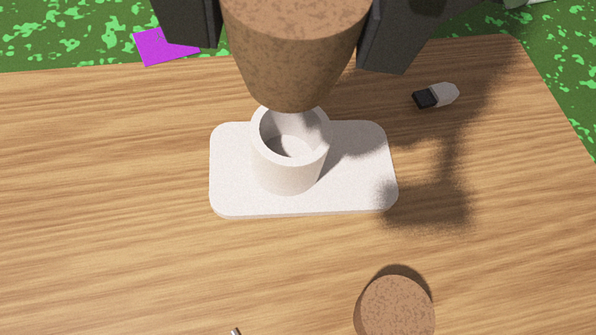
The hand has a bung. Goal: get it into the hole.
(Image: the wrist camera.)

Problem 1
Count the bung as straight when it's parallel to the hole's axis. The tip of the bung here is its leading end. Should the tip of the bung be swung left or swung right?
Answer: It should be swung left.

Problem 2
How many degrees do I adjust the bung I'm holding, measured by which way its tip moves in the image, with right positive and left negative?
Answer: -2°

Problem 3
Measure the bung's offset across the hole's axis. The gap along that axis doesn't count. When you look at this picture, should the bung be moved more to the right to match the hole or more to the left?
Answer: right

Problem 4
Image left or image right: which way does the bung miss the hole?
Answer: Image left

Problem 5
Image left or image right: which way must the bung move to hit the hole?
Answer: Image right

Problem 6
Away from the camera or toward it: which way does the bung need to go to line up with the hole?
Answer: away

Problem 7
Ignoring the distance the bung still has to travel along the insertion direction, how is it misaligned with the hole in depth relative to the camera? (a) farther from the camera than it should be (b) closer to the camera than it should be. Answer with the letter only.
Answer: b
